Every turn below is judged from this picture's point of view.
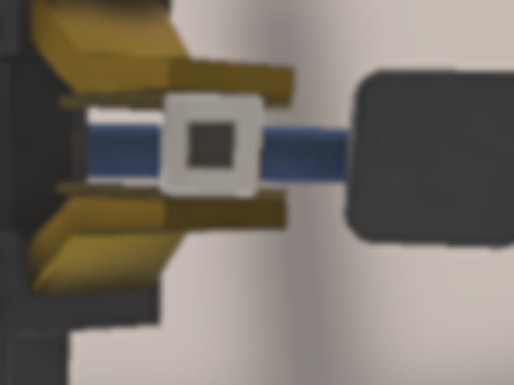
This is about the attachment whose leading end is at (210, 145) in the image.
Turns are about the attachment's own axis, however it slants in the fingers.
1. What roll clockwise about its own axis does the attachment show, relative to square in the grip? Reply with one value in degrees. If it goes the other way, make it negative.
0
